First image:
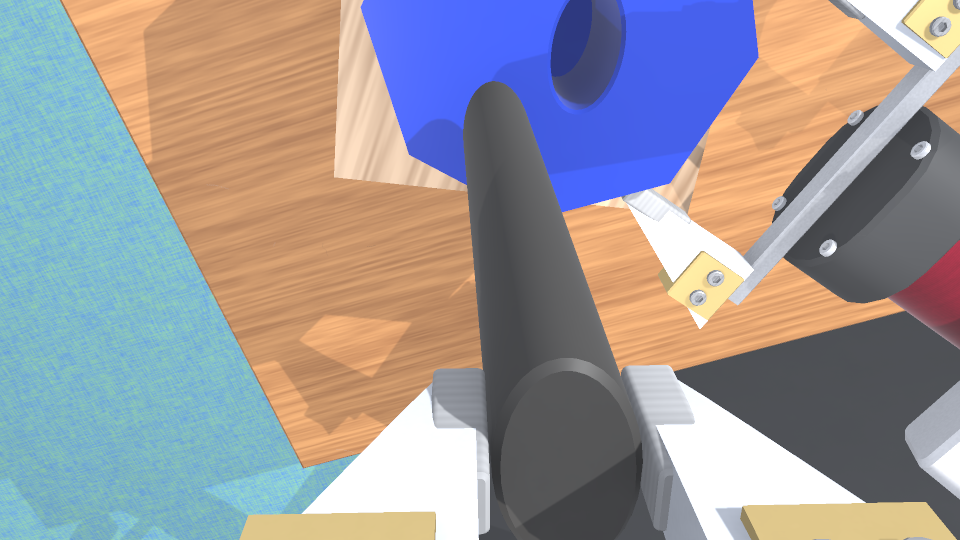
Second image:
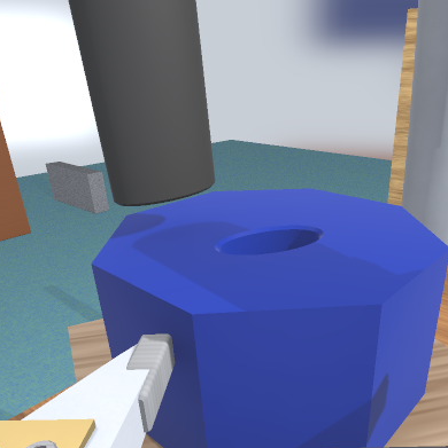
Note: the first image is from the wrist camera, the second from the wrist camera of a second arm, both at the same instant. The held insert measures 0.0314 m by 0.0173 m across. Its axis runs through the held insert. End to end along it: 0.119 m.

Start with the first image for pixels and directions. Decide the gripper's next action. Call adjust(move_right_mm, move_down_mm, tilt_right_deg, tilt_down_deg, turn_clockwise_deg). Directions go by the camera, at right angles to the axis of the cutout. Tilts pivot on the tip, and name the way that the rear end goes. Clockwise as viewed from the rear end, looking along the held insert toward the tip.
adjust(23.4, -20.7, -1, -3, 13)

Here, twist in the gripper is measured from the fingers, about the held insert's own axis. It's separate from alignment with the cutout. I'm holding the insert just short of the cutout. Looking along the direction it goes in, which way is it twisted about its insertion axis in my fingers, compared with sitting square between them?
Counterclockwise

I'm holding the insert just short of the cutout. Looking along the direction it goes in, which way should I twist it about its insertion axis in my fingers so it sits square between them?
Clockwise
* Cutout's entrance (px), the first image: (586, 49)
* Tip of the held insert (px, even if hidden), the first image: (497, 141)
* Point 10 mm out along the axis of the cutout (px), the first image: (592, 56)
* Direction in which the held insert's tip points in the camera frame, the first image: [-0.05, -0.47, 0.88]
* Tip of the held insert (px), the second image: (167, 193)
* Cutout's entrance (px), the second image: (271, 238)
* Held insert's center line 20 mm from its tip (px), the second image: (156, 121)
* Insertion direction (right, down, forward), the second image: [0.00, 0.90, 0.44]
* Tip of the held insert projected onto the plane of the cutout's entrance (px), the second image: (172, 230)
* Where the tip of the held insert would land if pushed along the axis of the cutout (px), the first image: (495, 129)
